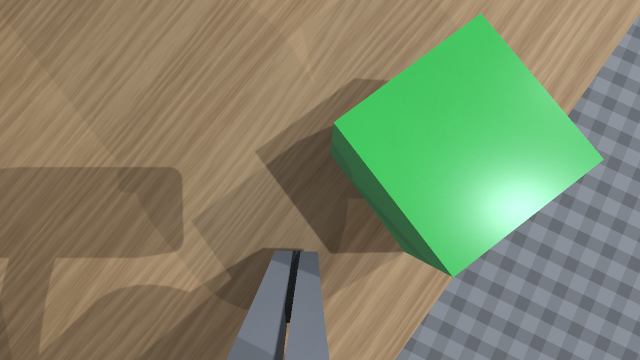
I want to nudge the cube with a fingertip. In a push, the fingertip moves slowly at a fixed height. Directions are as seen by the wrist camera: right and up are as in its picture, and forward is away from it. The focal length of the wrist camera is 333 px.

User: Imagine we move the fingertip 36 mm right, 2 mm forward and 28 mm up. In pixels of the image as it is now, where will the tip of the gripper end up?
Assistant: (387, 186)

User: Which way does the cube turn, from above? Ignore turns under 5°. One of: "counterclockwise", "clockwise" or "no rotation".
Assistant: no rotation
